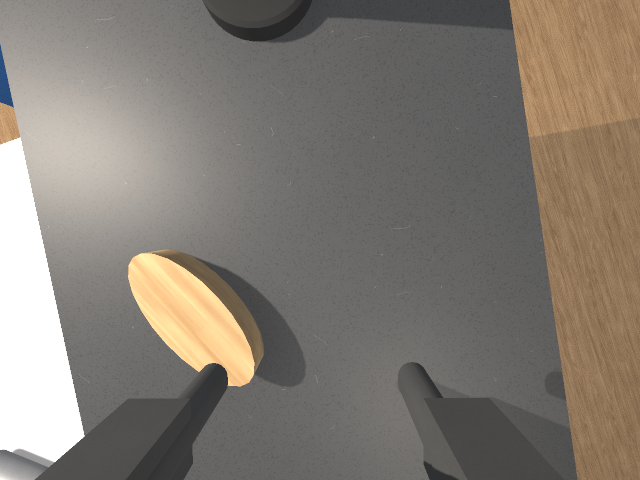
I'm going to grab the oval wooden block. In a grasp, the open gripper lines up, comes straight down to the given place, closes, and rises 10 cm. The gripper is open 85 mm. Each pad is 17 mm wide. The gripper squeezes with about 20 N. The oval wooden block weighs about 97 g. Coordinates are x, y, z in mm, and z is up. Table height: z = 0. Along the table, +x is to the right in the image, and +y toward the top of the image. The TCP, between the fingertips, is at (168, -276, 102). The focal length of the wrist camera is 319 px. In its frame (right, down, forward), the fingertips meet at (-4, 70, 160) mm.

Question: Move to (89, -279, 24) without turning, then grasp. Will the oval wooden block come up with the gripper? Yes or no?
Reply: Yes

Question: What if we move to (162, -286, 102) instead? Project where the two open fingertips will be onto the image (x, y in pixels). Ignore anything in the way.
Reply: (216, 398) and (385, 398)

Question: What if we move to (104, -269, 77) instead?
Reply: (133, 346) and (277, 345)
